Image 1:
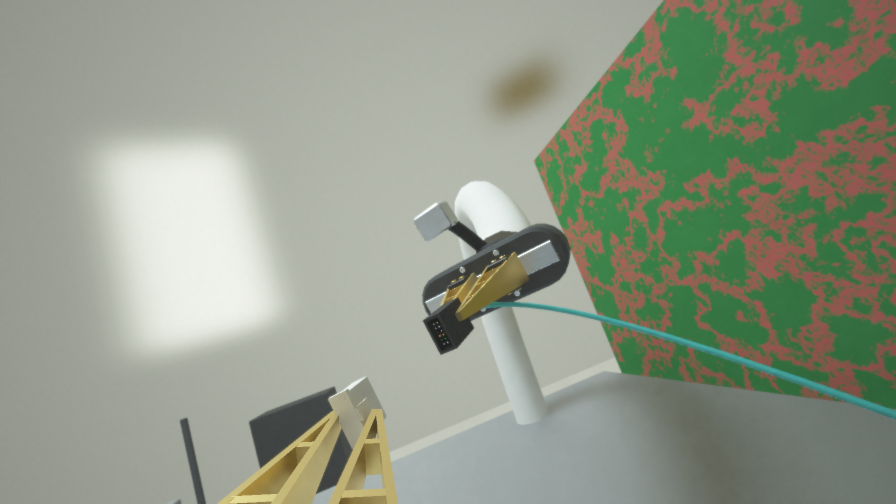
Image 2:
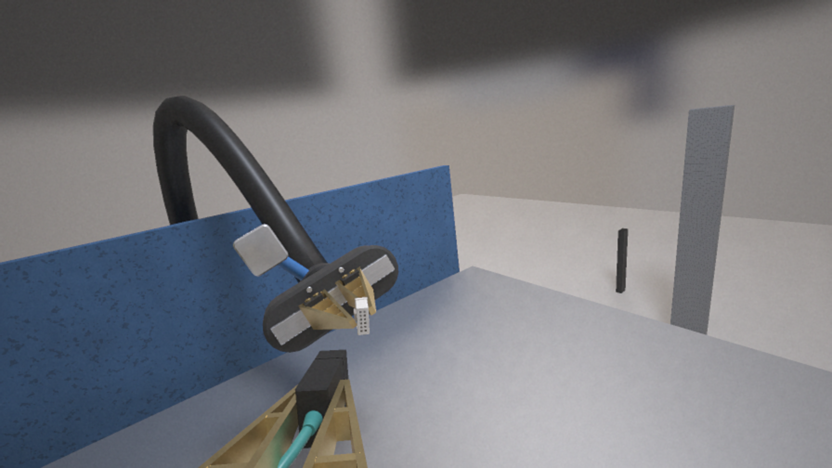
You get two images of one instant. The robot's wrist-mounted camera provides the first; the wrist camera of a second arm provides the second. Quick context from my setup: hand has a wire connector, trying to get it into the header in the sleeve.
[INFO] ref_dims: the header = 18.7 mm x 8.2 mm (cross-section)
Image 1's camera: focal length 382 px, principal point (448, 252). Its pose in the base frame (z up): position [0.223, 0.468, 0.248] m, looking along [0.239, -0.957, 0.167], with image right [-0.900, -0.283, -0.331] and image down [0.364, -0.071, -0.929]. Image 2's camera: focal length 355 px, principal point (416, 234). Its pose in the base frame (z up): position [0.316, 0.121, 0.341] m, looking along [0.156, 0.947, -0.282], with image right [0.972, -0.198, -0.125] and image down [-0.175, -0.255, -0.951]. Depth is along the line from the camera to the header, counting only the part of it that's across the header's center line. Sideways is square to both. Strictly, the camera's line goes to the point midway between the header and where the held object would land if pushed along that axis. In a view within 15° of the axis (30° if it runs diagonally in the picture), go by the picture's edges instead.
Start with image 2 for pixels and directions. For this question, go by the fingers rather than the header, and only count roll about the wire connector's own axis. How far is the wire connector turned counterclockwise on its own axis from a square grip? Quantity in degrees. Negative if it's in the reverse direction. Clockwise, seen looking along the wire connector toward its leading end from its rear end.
26
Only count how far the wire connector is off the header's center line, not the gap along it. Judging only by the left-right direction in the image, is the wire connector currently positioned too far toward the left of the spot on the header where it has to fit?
No
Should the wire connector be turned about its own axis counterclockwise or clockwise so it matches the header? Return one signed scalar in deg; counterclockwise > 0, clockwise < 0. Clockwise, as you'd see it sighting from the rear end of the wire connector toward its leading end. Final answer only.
-1
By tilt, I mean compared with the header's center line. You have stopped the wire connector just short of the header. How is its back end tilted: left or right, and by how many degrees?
Left, 12°
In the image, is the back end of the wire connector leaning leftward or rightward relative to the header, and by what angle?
Leftward, 12°
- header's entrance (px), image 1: (439, 334)
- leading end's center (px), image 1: (369, 399)
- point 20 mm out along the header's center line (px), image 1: (424, 348)
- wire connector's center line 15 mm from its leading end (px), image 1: (351, 416)
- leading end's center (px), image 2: (363, 321)
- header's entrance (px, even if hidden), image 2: (335, 374)
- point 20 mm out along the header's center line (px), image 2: (344, 354)
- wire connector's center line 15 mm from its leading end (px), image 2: (361, 312)
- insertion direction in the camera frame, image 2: [-0.01, 0.09, -1.00]
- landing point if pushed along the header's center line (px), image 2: (338, 374)
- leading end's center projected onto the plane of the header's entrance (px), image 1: (437, 335)
